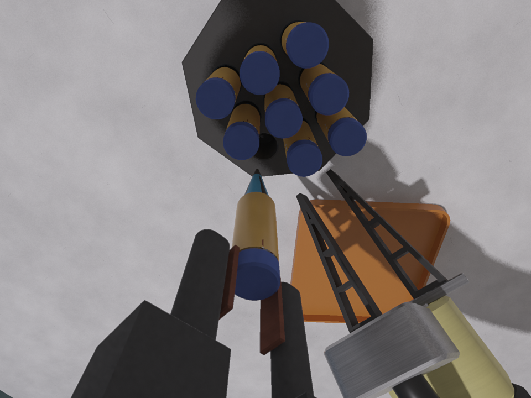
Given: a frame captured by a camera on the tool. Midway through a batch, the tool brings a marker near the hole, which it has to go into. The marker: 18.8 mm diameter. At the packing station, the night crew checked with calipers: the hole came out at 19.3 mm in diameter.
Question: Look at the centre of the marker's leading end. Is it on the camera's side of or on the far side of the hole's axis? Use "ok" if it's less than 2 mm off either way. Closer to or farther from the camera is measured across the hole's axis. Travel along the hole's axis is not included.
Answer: ok

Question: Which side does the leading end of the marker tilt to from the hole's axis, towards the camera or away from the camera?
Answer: Towards
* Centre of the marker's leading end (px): (257, 170)
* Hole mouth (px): (263, 146)
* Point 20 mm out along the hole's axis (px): (263, 157)
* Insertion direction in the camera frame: [0.00, -0.48, 0.88]
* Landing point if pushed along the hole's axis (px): (258, 147)
